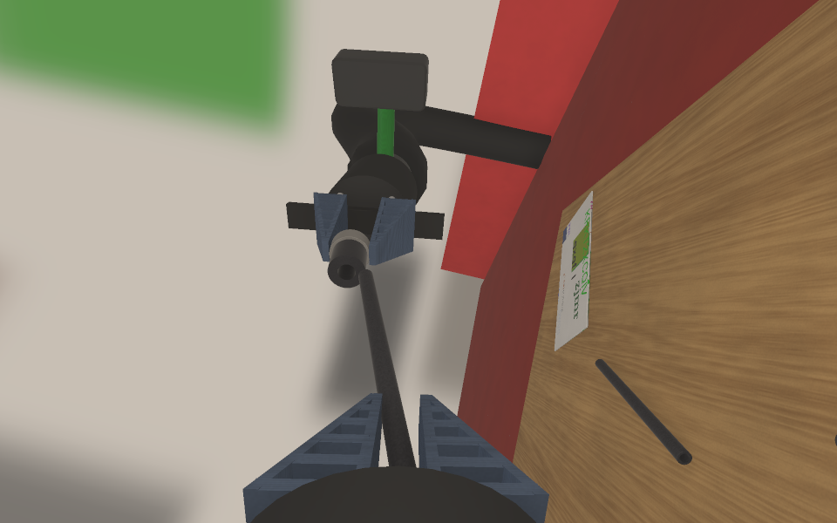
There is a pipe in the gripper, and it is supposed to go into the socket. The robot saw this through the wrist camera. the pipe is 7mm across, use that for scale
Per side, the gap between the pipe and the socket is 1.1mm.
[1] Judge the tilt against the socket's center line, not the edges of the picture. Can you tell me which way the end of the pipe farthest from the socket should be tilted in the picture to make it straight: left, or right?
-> Left
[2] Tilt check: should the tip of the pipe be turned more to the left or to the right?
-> right
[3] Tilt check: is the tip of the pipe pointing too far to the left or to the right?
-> left
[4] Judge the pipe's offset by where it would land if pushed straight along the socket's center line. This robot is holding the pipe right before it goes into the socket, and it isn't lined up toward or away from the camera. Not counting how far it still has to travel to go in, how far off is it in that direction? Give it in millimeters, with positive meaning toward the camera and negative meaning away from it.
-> +6 mm
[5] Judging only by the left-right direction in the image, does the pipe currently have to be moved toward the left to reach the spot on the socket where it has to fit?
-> Yes
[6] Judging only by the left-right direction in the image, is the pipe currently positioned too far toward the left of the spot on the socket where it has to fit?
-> No
